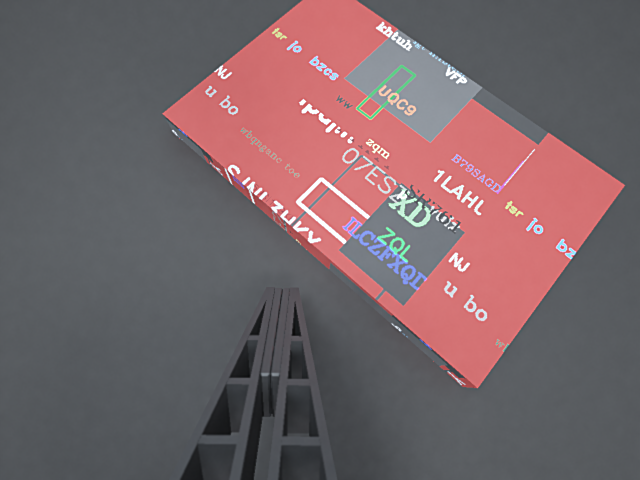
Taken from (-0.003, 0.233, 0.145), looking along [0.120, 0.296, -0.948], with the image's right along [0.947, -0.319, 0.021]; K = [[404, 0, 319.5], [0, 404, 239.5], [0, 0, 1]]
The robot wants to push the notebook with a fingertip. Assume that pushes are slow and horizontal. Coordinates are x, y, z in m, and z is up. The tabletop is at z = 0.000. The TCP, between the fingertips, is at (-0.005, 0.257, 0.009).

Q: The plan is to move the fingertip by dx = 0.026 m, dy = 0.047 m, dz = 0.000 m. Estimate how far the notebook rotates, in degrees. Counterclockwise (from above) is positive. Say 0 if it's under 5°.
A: -17

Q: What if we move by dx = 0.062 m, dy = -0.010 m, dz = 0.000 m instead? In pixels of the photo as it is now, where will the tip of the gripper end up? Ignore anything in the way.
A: (461, 278)

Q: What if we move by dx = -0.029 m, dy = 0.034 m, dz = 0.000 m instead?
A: (176, 239)
